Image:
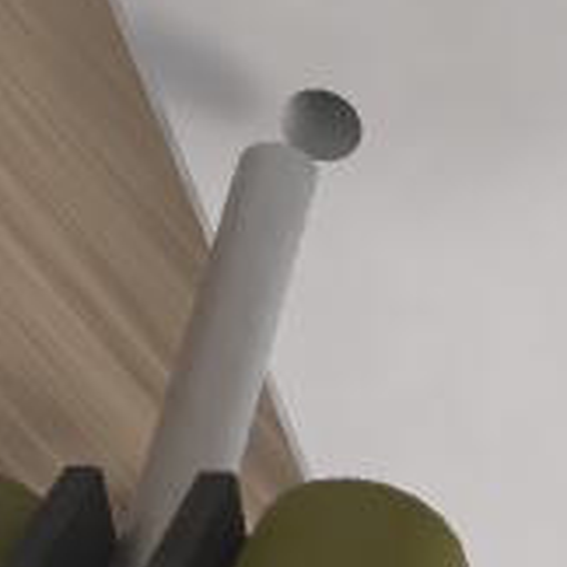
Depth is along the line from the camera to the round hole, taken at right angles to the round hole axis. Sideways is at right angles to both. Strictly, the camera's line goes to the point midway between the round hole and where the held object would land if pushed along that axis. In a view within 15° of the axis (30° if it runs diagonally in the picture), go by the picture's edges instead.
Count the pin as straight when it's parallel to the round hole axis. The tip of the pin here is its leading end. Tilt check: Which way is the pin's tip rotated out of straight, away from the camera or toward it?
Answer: The tip is rotated 11° toward the camera.

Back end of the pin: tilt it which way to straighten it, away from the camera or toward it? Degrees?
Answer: Toward the camera, 11°

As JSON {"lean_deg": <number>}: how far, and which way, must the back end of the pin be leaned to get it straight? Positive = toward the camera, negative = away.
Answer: {"lean_deg": 11}

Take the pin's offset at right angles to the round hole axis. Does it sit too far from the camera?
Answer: Yes.

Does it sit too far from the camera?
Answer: Yes.

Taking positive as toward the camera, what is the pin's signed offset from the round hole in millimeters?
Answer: -2 mm

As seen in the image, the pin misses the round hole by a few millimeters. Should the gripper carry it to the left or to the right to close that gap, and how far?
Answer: To the right, 1 mm

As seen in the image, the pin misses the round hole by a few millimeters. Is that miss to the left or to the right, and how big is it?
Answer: To the left, 1 mm

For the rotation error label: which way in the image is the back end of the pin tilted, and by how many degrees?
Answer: Right, 12°

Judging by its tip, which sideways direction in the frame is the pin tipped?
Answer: Left
